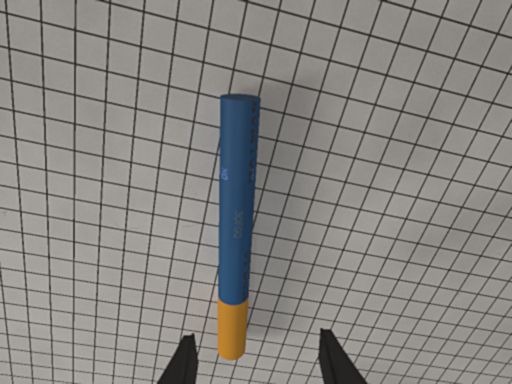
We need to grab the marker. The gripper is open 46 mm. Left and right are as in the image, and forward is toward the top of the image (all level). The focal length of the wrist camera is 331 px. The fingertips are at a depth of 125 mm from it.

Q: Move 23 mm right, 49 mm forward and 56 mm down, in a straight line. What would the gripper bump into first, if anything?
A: The marker
